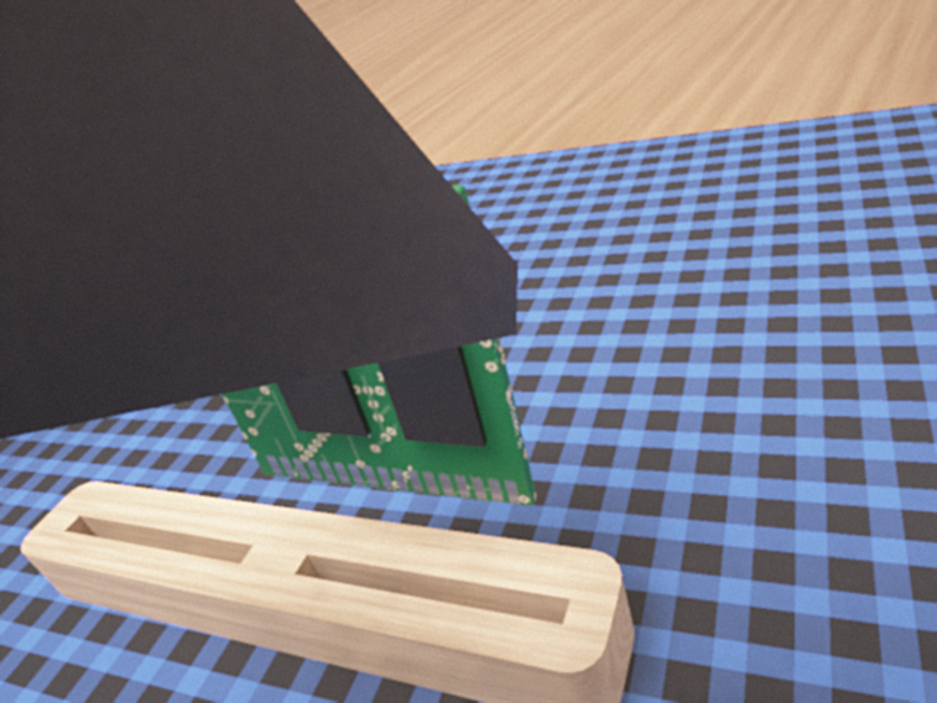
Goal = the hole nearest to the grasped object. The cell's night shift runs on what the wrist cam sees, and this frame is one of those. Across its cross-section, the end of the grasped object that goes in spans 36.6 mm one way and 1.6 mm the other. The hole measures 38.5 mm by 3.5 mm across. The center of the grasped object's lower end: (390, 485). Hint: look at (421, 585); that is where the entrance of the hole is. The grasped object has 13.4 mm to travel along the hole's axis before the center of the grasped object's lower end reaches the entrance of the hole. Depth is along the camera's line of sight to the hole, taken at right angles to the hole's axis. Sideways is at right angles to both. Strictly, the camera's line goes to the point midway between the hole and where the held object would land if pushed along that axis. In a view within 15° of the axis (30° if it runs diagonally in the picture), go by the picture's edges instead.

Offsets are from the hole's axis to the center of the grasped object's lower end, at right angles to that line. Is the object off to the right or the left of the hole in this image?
The right
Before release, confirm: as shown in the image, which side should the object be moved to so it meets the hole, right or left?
Left
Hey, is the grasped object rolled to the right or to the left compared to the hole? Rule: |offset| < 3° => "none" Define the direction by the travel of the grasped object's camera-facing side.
none
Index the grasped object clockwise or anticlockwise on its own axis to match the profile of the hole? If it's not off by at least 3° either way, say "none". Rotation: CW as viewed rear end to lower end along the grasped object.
none
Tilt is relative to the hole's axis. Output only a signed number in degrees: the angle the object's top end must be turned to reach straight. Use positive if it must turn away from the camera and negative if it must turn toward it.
2
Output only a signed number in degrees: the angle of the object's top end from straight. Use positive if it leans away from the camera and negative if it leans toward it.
-2
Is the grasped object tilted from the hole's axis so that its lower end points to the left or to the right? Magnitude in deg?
2° left
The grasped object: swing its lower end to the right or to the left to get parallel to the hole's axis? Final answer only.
right
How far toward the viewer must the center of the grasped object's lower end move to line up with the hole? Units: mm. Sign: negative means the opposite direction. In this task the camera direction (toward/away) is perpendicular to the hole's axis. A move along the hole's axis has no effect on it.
4.5
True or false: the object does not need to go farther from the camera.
True
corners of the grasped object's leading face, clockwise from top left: (271, 466), (536, 496), (533, 507), (264, 475)
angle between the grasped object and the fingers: 53°
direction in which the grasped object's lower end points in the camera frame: [0.21, 0.79, 0.57]
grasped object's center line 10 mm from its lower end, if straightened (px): (363, 425)
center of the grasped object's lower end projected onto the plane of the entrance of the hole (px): (423, 554)
